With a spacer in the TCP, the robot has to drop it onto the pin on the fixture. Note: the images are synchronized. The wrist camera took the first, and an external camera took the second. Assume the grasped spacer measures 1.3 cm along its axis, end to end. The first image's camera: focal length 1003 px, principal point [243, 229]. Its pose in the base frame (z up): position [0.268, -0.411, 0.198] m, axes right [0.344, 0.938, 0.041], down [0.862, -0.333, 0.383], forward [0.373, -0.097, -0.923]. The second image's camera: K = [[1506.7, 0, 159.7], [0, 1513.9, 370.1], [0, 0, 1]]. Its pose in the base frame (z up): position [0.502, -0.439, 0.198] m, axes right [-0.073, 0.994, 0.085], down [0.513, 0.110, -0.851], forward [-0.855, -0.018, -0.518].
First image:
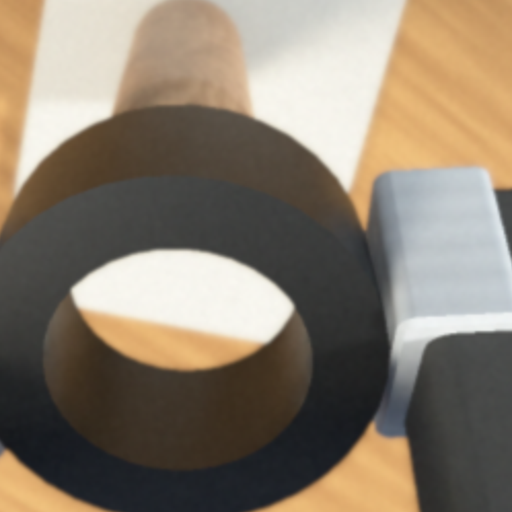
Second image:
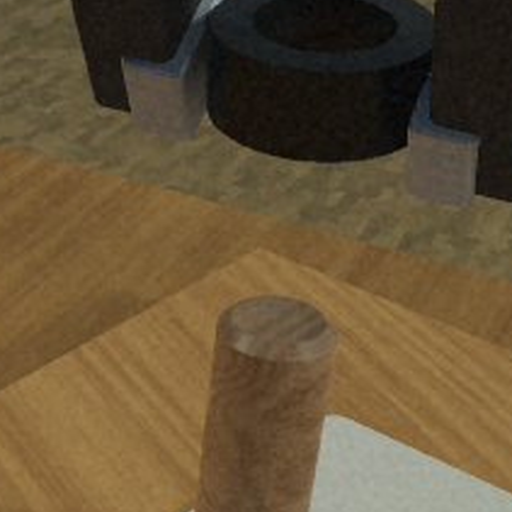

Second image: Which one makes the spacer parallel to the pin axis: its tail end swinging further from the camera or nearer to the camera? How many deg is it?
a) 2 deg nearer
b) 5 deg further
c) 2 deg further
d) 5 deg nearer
b

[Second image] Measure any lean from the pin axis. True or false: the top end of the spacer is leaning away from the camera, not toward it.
False

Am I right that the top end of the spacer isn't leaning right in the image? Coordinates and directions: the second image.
Yes

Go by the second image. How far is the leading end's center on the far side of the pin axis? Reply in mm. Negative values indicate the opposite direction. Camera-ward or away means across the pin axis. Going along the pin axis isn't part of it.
0.7

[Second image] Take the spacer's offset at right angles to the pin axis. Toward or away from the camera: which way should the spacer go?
Toward the camera
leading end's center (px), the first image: [185, 274]
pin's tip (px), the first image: [181, 160]
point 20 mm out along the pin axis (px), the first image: [178, 226]
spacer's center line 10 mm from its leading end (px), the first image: [179, 342]
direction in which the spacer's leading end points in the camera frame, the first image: [-0.01, -0.48, 0.88]
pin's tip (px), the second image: [279, 318]
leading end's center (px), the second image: [317, 111]
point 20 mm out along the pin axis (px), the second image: [296, 197]
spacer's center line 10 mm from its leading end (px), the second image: [322, 43]
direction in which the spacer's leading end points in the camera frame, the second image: [-0.01, 0.81, 0.59]
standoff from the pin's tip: 33.1 mm
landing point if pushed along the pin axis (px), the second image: [286, 317]
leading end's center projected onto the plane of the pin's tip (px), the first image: [188, 152]

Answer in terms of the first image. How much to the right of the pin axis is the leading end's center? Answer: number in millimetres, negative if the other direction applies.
0.8
